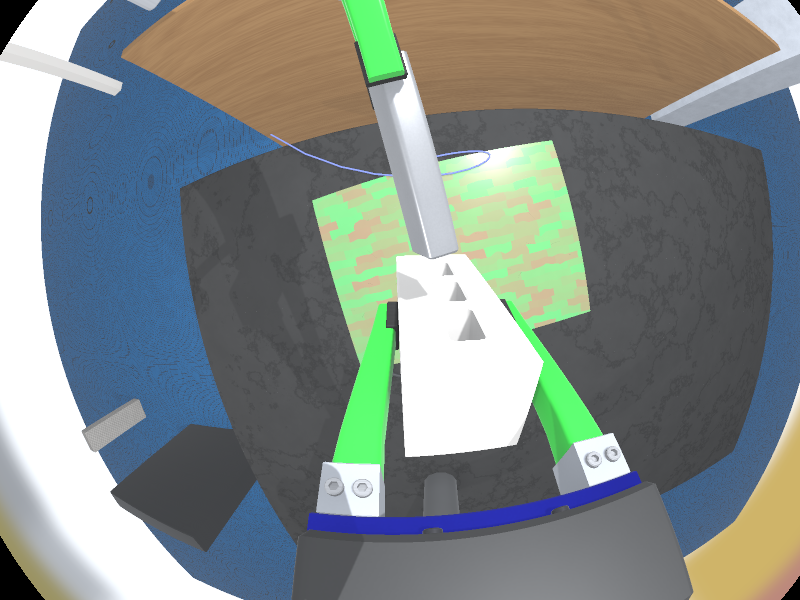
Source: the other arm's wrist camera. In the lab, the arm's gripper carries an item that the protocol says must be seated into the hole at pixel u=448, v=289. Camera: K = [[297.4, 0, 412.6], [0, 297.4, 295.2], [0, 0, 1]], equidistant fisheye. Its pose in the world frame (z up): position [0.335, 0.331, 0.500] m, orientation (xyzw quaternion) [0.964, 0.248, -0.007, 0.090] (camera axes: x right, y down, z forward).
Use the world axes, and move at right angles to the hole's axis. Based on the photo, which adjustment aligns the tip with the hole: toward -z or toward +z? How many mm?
-z, 16 mm

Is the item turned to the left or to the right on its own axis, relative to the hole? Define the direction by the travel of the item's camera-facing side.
right

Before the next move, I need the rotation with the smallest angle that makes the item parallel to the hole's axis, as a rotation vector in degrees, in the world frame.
[1, 5, -14]

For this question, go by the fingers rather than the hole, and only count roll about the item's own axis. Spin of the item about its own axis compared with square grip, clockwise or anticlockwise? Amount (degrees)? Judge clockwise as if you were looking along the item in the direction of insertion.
anticlockwise, 14 deg

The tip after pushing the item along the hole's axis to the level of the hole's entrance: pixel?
[433, 303]

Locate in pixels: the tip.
[434, 251]

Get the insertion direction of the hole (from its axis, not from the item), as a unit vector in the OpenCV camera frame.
[0.01, 0.91, 0.42]

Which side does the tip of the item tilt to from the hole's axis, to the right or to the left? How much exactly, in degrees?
right, 14 deg

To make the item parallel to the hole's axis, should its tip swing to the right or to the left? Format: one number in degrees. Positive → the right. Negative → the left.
-14

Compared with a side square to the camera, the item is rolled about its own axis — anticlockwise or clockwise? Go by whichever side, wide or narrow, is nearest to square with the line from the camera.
anticlockwise

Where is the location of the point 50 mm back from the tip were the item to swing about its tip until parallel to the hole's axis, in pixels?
[435, 134]

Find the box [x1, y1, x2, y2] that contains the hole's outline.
[431, 279, 467, 301]

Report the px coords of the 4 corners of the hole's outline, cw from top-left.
[431, 280], [457, 279], [467, 299], [438, 301]

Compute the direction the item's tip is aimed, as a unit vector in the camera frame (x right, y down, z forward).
[0.25, 0.91, 0.34]

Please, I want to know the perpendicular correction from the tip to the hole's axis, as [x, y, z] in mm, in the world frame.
[4.8, 7.6, -16.3]

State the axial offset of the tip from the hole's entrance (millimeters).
25 mm

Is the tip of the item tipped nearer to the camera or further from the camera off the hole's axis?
nearer

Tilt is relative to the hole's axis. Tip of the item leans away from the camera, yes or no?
No

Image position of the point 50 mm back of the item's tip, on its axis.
[405, 139]

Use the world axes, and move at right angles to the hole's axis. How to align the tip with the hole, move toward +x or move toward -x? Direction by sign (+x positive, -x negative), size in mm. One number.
5

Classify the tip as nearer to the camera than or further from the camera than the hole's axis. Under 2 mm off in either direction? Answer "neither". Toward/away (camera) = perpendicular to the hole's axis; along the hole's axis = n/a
nearer

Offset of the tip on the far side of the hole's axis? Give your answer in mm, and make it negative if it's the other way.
-17
